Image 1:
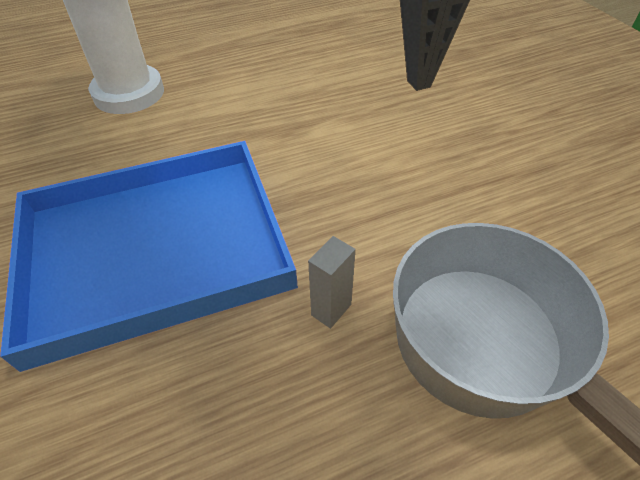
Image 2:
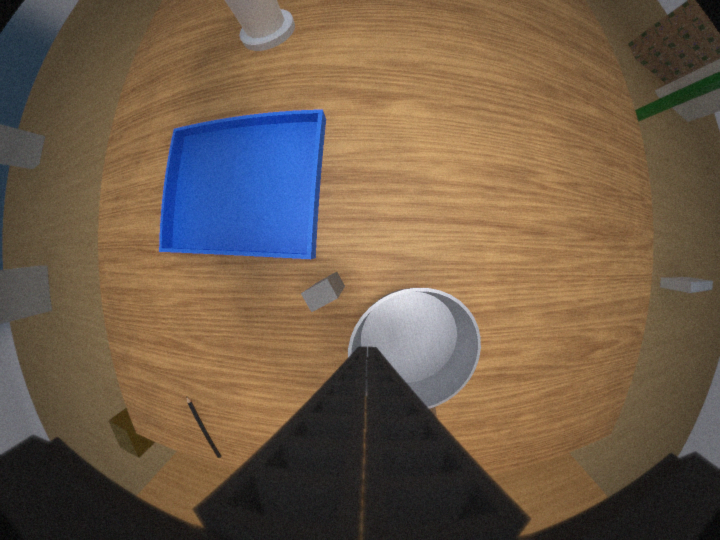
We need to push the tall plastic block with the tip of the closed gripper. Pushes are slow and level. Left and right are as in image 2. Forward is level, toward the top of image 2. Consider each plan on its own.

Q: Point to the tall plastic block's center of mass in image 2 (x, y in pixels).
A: [325, 289]

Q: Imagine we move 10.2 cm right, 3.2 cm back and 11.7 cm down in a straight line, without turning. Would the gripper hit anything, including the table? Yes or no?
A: No

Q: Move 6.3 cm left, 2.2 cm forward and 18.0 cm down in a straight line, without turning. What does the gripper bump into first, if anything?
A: The tall plastic block

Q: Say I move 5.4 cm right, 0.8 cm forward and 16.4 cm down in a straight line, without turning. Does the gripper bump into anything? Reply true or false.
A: true

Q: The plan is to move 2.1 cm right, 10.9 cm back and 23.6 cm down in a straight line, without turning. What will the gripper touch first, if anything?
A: The pan
